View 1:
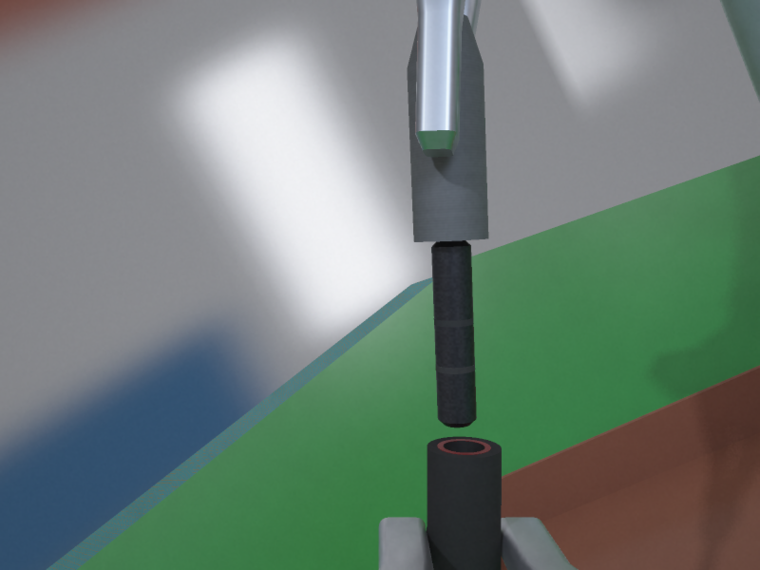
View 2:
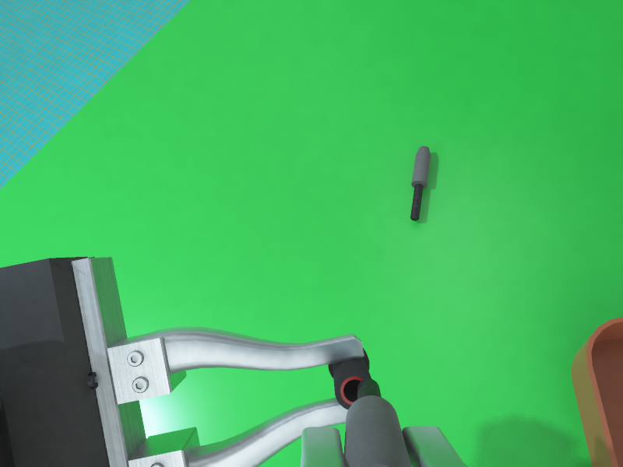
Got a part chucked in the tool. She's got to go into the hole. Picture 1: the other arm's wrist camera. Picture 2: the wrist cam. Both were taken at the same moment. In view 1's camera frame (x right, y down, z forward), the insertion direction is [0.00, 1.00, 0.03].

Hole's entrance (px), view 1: [463, 446]
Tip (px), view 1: [457, 423]
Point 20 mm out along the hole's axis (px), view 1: [464, 320]
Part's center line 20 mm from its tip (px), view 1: [453, 302]
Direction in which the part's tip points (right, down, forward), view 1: [0.04, 1.00, 0.09]
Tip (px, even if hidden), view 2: [368, 388]
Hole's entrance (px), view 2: [354, 390]
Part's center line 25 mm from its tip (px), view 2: [371, 415]
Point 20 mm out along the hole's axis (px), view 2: [359, 413]
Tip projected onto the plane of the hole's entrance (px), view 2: [367, 386]
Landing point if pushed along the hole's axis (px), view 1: [457, 439]
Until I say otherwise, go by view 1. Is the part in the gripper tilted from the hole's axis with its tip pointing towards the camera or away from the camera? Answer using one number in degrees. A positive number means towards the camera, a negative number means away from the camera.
-4
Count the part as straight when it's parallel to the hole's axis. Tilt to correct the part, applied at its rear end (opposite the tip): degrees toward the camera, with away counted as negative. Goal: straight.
-4°
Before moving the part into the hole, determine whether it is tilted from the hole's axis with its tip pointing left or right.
Right
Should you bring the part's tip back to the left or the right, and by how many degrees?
The left, 2°
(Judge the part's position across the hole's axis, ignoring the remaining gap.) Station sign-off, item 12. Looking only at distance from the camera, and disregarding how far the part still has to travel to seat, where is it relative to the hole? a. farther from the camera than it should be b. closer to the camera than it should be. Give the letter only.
a
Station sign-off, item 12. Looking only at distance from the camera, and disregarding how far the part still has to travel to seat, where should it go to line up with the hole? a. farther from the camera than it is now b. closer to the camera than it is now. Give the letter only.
b
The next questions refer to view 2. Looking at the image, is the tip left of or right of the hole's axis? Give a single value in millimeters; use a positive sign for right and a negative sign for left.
3.9
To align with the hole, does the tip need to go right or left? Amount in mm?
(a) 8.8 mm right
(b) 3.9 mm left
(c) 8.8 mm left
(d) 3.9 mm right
b
